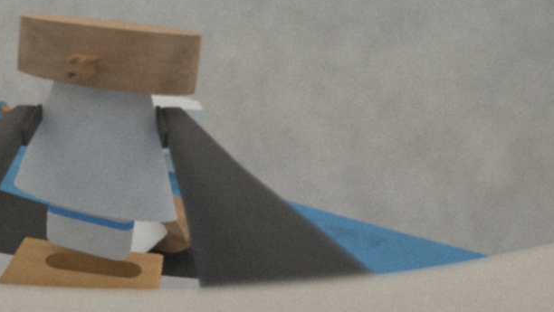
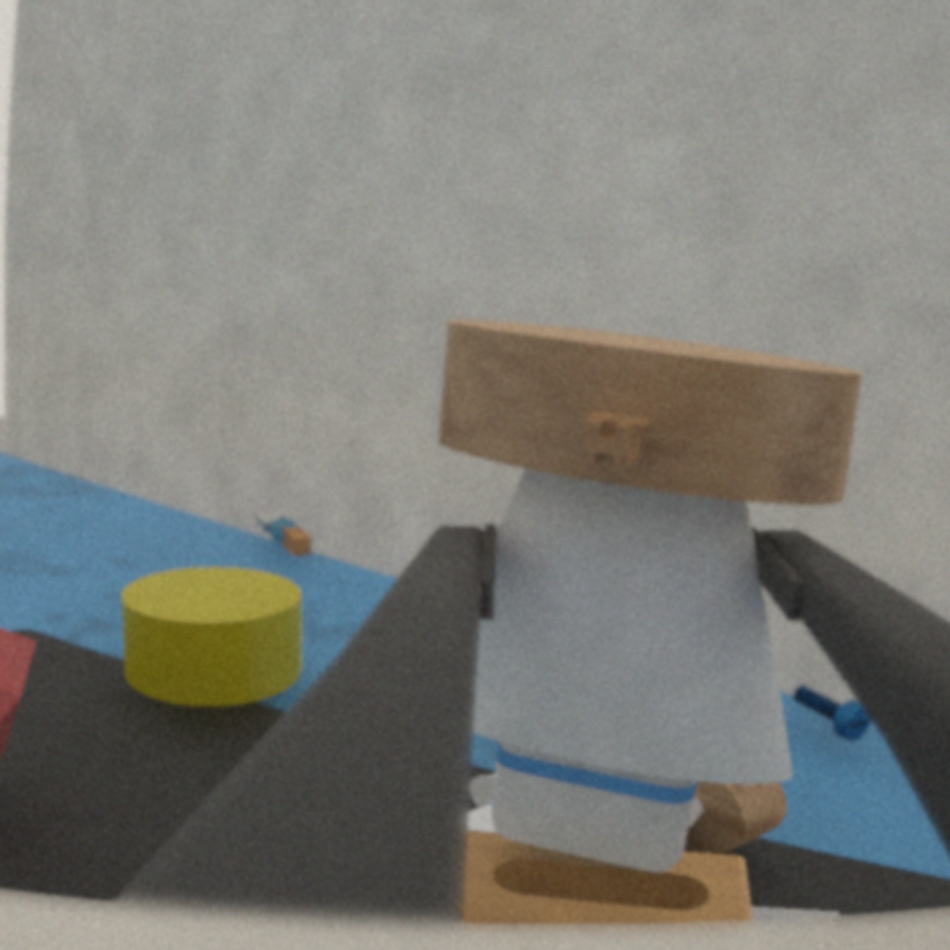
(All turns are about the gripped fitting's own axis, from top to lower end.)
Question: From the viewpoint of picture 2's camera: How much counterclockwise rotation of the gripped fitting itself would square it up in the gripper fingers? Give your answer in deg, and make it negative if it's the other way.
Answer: 17.2
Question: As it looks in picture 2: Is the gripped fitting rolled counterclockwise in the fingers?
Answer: No
